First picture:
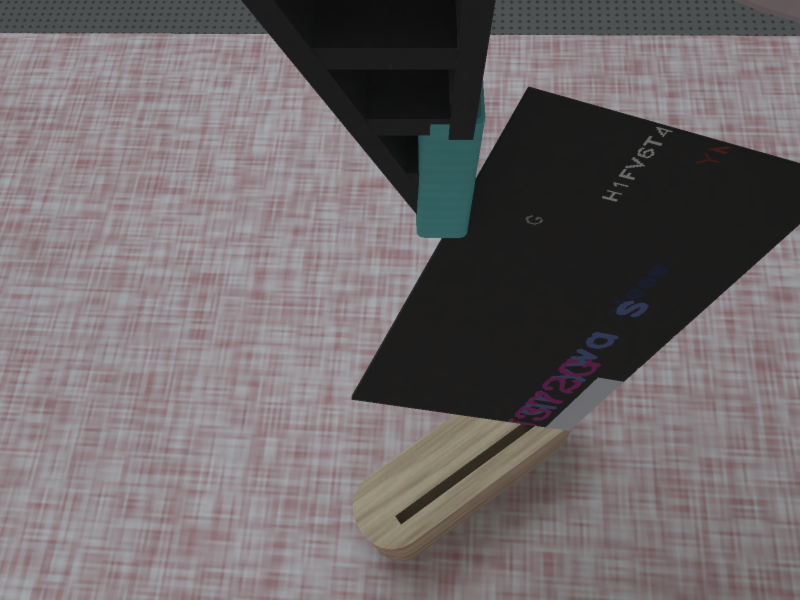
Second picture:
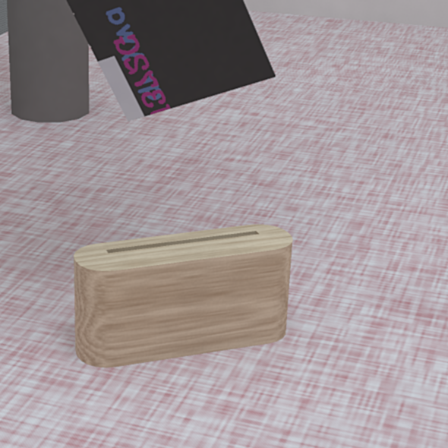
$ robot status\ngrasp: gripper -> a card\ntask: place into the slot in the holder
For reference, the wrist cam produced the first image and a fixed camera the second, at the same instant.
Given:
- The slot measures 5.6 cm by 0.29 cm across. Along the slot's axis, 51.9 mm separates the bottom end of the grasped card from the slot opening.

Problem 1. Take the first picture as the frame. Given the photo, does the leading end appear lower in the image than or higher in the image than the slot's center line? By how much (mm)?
0 mm
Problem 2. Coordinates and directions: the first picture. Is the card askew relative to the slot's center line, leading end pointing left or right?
left
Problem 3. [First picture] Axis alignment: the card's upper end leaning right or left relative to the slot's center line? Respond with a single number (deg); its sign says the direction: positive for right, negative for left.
22
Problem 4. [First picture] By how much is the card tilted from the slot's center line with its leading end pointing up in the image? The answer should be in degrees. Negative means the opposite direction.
-12
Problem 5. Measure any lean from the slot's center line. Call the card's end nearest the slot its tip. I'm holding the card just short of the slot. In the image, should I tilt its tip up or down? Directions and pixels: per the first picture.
Up
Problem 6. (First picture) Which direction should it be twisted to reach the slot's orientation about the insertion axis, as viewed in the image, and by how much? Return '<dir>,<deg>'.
counterclockwise,35
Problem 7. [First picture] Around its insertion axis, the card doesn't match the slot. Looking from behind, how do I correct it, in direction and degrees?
Counter-clockwise by 35°
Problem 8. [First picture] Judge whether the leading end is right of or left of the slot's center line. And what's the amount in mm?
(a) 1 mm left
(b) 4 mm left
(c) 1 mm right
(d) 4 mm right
b
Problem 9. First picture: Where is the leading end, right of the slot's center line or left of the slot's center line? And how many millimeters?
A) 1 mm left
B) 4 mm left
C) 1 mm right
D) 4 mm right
B
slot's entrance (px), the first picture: [476, 462]
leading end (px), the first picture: [464, 414]
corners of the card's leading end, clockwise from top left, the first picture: [357, 397], [563, 427], [563, 430], [357, 401]
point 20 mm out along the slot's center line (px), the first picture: [478, 447]
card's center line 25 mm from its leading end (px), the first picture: [512, 358]
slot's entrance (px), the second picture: [183, 241]
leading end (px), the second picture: [199, 99]
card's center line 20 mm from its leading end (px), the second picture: [175, 47]
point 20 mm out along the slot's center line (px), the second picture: [185, 188]
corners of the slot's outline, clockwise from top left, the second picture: [105, 249], [256, 230], [259, 234], [108, 253]
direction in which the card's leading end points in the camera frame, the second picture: [0.43, 0.77, 0.46]
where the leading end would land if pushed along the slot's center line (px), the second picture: [195, 243]
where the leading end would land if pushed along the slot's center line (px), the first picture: [462, 462]
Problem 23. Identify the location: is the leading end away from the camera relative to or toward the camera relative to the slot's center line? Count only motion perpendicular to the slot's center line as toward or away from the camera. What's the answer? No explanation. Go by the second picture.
toward
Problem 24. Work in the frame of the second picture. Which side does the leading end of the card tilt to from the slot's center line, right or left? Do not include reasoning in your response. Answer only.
right
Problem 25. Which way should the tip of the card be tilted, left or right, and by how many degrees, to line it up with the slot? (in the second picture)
Left, 25 degrees
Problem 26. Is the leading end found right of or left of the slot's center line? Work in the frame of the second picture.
right
